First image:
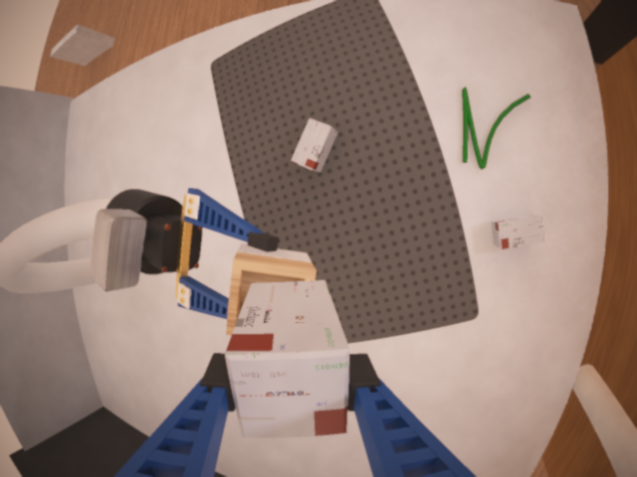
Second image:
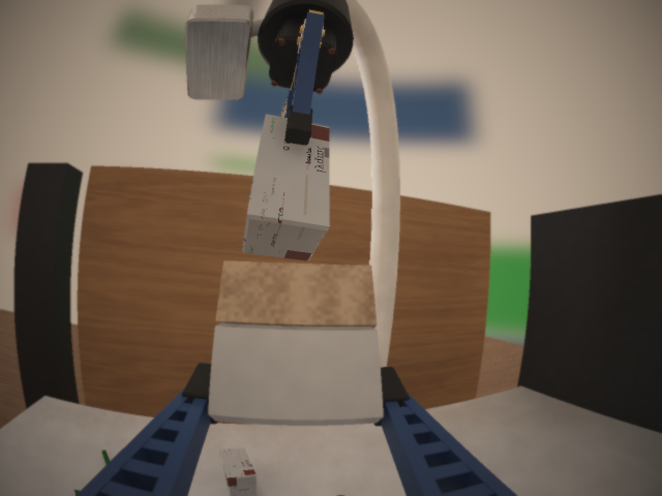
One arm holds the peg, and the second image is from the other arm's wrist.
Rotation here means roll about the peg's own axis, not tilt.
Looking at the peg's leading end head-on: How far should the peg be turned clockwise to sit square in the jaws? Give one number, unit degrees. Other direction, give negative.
-3

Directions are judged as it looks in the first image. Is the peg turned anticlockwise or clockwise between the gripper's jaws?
Anticlockwise

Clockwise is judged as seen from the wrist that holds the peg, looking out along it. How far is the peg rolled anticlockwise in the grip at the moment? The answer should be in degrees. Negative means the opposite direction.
+3
